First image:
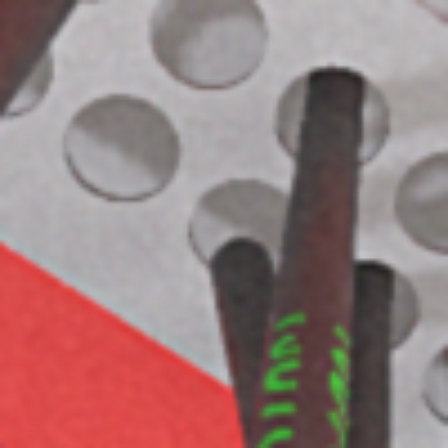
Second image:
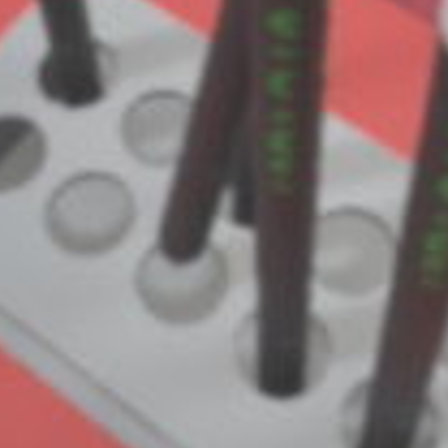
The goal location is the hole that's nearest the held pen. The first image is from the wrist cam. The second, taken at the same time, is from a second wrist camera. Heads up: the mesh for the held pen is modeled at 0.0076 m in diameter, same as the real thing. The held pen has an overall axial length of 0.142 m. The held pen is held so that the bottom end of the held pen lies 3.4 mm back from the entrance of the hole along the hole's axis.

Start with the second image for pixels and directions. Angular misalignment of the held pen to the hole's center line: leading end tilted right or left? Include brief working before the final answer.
Leading end at (173, 266)
50 mm back along its center line: (225, 97)
If it were straight, that would be at (149, 101)
The difference has a component of 75.9 px right
At about 8.22 px/mm, that's 75.9 / 8.22 = 9.2 mm
Its rear end leans asin(9.2 / 50) = 11° that way, so its leading end points left
=> left

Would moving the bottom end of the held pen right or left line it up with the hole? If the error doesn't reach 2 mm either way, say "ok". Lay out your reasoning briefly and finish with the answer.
Leading end at (173, 266), hole at (182, 279)
Gap along the axis ≈ 3.4 mm
Pushed straight in, it lands at (175, 274)
Its miss has a component of 7.2 px left
Scale that way ≈ 6.53 px/mm
Offset = 7.2 / 6.53 = 1.1 mm
=> ok
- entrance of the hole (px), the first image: (245, 231)
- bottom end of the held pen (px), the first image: (233, 236)
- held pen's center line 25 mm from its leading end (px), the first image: (254, 323)
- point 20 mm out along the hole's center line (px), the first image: (230, 300)
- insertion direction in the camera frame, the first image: [-0.06, -0.32, 0.95]
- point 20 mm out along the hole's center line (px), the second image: (175, 223)
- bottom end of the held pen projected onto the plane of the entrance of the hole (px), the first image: (235, 226)
